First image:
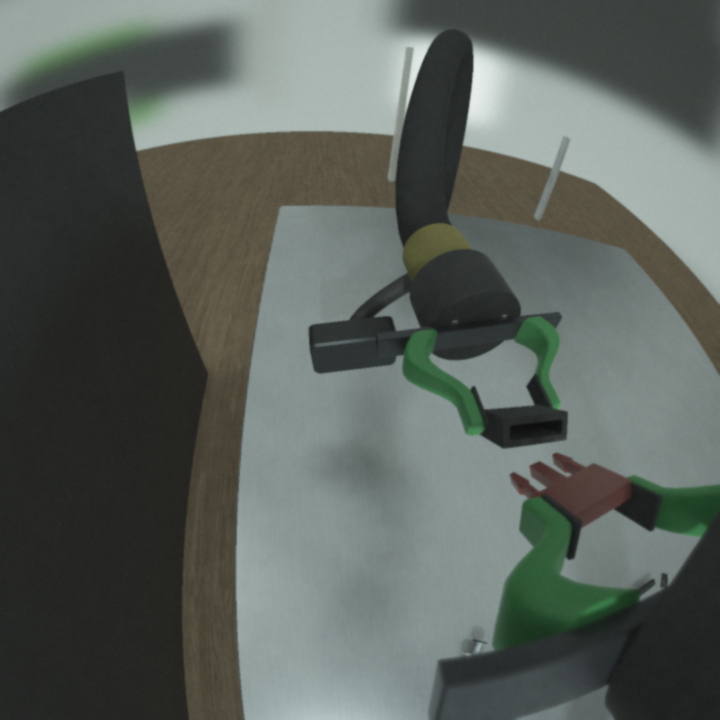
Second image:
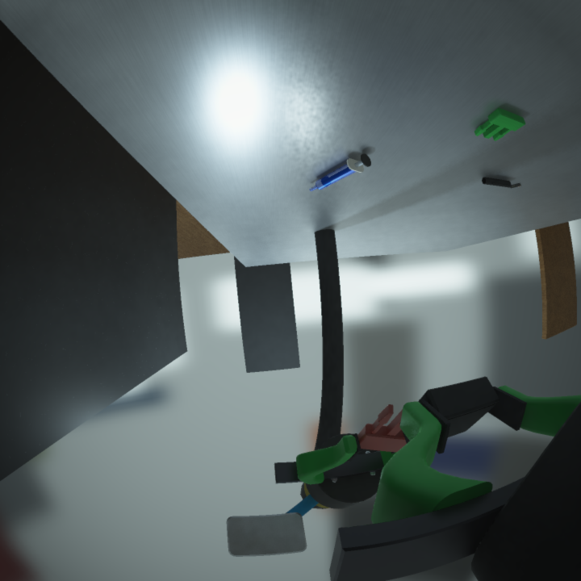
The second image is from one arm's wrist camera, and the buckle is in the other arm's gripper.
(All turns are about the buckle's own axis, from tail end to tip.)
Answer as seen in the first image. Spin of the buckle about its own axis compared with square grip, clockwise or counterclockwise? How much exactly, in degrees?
17° counterclockwise
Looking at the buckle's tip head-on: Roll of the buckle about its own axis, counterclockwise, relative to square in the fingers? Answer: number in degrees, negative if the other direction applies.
-17
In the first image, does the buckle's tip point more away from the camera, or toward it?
Away
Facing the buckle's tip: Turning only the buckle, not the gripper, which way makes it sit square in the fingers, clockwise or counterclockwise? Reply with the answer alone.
Counterclockwise
